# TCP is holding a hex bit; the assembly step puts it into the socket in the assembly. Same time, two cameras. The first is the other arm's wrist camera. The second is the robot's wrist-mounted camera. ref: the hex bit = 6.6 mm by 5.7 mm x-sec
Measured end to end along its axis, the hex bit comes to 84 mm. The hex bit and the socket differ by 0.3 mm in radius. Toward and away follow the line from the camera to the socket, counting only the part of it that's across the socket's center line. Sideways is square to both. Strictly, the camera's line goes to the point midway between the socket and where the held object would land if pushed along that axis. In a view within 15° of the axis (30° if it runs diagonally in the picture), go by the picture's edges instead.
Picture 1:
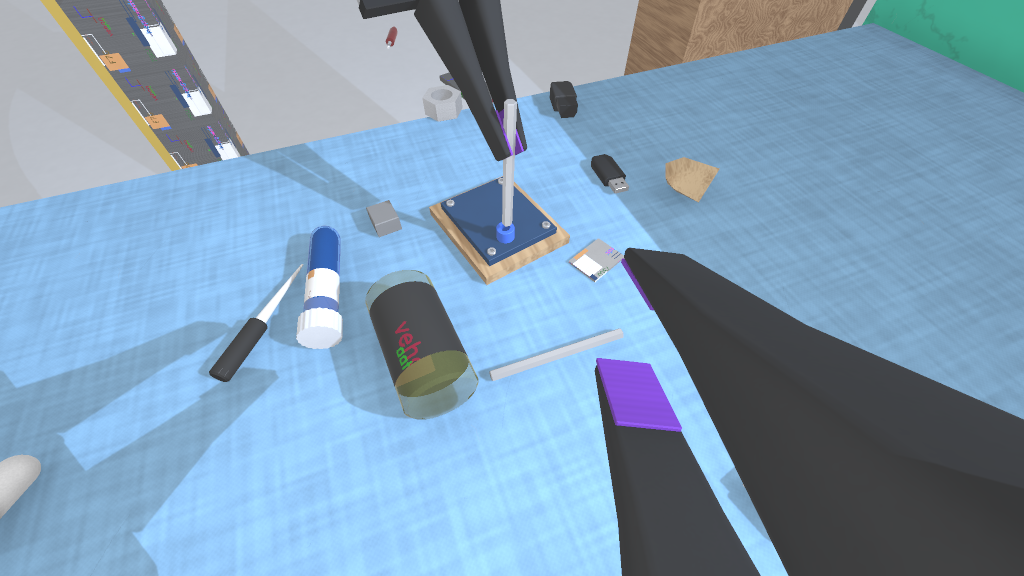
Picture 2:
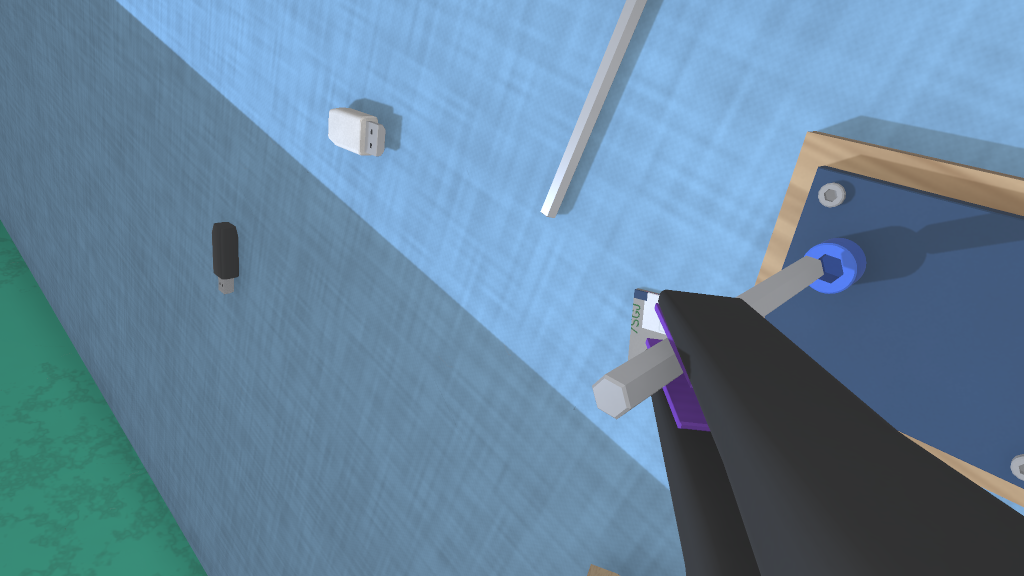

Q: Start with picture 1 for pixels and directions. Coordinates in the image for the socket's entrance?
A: (505, 227)
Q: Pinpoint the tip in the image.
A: (507, 223)
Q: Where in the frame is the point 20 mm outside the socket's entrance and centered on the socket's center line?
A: (504, 204)
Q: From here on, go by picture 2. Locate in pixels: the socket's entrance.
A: (827, 268)
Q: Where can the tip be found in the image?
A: (810, 268)
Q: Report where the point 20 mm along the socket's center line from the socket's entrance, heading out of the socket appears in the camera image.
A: (800, 285)
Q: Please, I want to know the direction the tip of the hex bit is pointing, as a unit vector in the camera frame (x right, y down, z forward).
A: [0.67, -0.24, 0.70]
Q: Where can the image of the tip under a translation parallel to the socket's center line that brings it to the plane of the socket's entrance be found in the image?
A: (817, 264)
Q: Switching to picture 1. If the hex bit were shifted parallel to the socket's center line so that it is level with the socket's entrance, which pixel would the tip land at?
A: (507, 229)
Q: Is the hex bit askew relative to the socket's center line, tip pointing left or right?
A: Left
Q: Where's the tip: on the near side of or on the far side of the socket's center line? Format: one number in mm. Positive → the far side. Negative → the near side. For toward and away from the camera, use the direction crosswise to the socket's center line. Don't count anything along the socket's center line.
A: -2.2
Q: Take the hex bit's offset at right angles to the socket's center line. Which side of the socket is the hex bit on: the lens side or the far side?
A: the lens side
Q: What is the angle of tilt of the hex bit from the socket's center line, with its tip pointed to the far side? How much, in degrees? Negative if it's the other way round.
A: -1.1
